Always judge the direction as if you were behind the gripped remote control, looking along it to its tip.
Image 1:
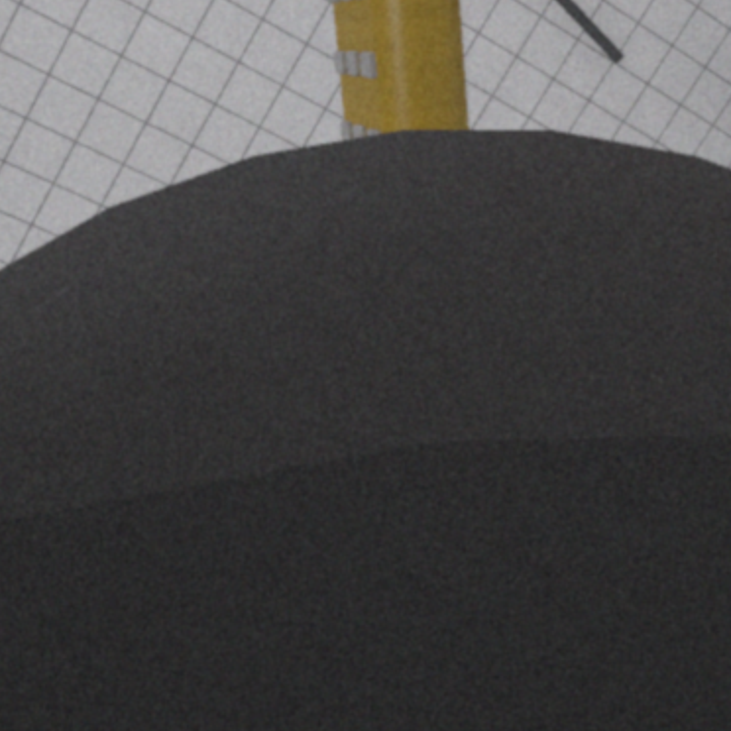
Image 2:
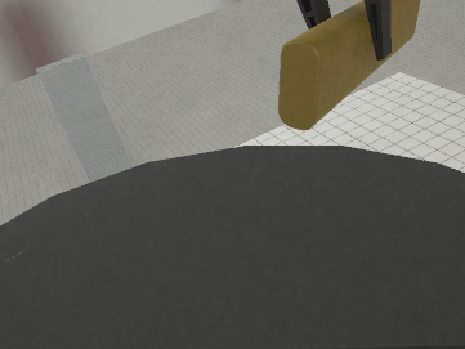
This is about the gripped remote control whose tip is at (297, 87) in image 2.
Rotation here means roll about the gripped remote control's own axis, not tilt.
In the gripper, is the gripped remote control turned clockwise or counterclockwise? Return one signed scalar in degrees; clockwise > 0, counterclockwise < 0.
-20
